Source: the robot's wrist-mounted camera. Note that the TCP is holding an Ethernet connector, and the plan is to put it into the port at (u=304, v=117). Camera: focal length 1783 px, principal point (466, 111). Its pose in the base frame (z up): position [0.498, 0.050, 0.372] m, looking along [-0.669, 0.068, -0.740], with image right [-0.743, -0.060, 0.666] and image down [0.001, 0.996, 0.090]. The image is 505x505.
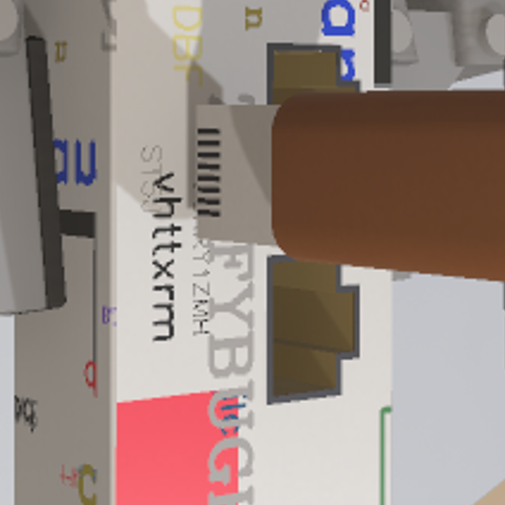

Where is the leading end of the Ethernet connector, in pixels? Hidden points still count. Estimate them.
(226, 171)
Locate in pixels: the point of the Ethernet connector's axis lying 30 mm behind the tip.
(450, 180)
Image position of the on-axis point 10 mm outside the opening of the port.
(372, 118)
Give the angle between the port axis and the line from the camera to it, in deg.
36°
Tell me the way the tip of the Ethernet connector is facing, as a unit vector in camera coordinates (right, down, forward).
[-0.66, 0.00, 0.75]
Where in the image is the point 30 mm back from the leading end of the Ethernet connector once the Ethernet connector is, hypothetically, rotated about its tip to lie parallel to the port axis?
(451, 182)
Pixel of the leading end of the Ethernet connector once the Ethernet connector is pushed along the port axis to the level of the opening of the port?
(210, 170)
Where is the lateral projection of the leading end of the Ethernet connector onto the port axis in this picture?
(322, 117)
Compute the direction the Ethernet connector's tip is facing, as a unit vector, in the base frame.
[-0.01, 0.09, -1.00]
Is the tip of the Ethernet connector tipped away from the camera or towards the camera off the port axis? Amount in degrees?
0°
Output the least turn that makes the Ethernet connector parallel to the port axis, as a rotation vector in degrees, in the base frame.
[0, 0, 0]
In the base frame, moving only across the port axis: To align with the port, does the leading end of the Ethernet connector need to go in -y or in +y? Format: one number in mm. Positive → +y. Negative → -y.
-4.7
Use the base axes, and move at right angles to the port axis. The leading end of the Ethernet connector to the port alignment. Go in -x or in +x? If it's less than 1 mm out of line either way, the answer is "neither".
-x
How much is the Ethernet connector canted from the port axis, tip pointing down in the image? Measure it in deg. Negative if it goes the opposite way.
0
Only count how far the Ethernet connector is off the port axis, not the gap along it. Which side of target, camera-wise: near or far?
Near.
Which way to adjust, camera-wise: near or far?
Far.
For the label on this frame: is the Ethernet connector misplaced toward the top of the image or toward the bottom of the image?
Bottom
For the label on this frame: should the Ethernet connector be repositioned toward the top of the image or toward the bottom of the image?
Top
